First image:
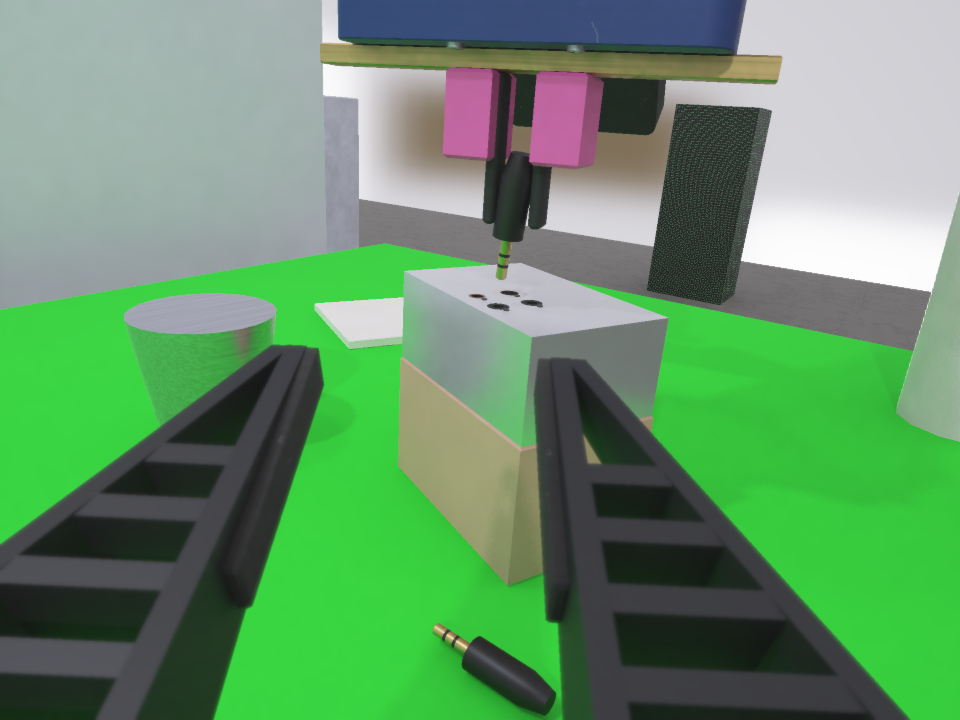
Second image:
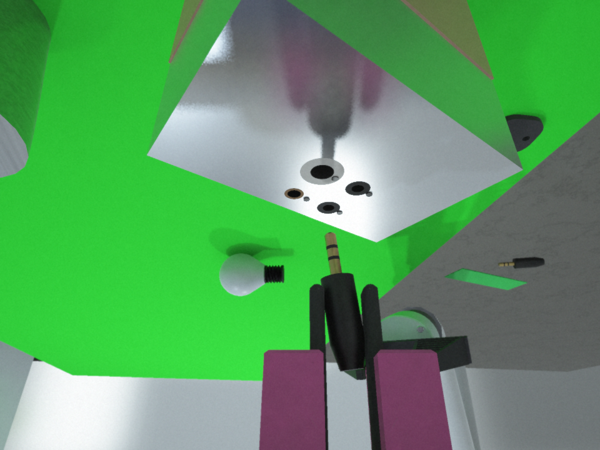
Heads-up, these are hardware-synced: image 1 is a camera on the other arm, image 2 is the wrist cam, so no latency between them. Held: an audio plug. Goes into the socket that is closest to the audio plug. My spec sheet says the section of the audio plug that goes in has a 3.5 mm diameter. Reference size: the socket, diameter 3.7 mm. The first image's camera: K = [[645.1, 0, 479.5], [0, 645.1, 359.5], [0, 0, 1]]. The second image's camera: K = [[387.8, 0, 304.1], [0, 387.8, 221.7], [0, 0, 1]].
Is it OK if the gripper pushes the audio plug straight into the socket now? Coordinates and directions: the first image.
No. Tilt the audio plug's back end 5° left and 8° away from the camera, pivoting on its tip. Then guide it straight in.
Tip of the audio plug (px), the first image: (500, 278)
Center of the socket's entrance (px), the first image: (498, 306)
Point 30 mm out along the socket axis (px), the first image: (505, 213)
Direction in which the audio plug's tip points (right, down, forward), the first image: [-0.14, 0.87, 0.47]
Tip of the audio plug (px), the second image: (329, 233)
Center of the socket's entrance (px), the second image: (328, 207)
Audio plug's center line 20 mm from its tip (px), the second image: (340, 298)
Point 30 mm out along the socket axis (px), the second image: (331, 299)
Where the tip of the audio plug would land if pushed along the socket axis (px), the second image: (328, 207)
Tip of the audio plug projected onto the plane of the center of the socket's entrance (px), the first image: (498, 306)
